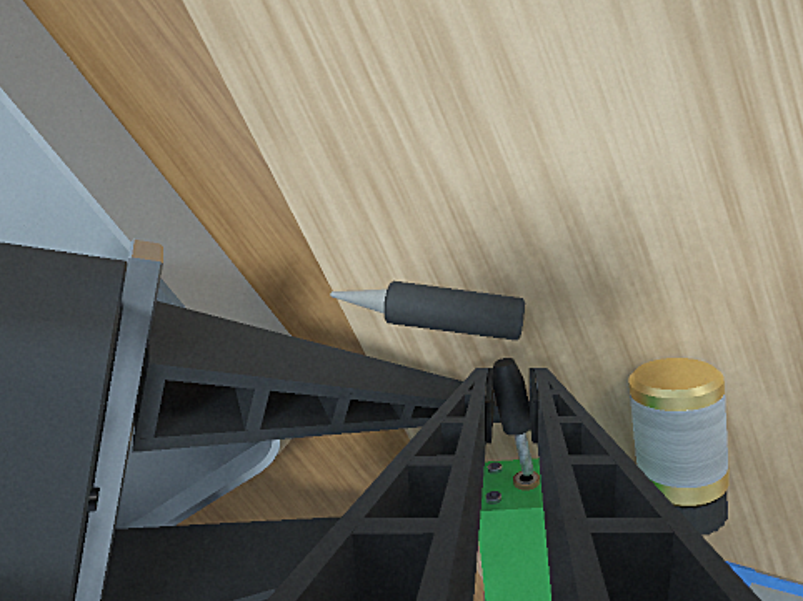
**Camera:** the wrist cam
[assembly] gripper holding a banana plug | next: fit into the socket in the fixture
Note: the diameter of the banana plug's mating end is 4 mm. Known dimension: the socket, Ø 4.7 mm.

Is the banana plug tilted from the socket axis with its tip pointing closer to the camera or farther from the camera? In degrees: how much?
3 degrees farther
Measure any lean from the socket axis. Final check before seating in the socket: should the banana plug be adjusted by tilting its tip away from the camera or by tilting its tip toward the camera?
It should be adjusted by tilting its tip 3° toward the camera.
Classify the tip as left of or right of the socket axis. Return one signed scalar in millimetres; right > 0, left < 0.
0.8
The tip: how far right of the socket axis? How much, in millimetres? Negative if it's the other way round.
0.8
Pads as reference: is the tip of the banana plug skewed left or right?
Right
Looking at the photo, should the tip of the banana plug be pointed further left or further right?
It should be pointed further left.
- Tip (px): [528, 473]
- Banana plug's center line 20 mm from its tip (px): [516, 421]
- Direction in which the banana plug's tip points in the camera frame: [0.20, 0.93, 0.30]
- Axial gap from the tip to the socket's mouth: 1.8 mm
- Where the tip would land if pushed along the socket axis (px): [528, 477]
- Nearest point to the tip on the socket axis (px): [525, 473]
